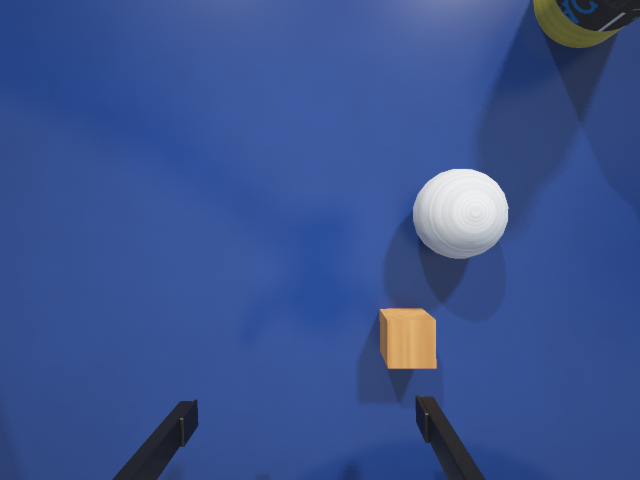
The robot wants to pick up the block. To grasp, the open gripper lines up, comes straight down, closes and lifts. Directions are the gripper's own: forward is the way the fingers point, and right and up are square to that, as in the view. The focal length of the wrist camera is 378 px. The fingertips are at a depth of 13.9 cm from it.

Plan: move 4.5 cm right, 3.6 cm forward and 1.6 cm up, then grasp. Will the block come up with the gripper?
Yes
